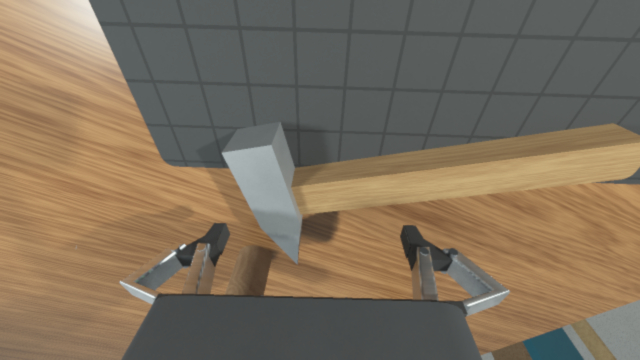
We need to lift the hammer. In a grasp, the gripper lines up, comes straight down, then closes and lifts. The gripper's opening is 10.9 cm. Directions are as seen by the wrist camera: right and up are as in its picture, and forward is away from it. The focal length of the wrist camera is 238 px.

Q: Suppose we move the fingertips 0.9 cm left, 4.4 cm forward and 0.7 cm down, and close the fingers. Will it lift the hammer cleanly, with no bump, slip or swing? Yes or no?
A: No

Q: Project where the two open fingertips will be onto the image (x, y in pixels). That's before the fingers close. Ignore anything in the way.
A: (237, 226) and (370, 227)

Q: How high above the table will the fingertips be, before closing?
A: 1.6 cm

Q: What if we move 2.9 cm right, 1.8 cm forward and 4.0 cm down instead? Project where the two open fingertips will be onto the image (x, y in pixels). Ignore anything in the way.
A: (278, 279) and (434, 283)

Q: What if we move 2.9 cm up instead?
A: (228, 183) and (401, 184)

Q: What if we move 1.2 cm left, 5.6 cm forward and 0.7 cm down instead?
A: (238, 223) and (364, 225)
